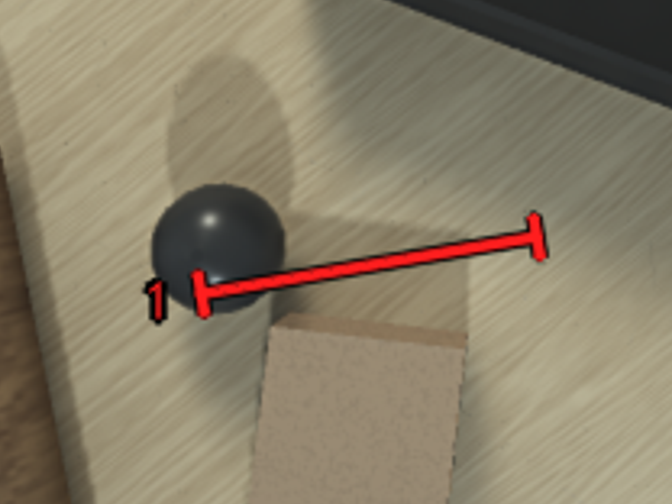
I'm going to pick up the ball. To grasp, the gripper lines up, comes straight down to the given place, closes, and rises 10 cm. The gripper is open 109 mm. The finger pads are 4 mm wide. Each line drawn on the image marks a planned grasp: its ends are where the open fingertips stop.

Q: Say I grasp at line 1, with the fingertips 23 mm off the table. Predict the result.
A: A finger hits the ball on the way in.
